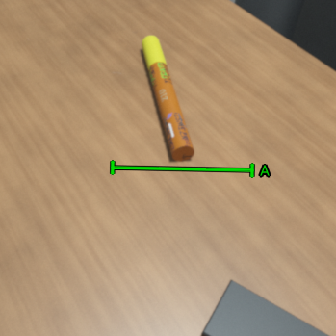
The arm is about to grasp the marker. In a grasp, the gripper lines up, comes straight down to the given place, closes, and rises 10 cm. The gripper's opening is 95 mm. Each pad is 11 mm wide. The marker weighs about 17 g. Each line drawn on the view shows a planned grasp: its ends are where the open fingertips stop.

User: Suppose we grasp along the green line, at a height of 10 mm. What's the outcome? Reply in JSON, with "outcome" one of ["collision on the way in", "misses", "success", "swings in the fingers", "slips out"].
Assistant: {"outcome": "misses"}
